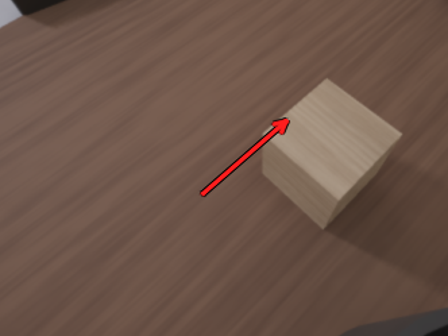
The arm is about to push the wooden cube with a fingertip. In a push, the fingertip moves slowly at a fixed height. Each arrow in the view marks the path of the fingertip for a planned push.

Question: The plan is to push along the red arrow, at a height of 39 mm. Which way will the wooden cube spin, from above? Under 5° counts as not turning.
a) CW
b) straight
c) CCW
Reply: a
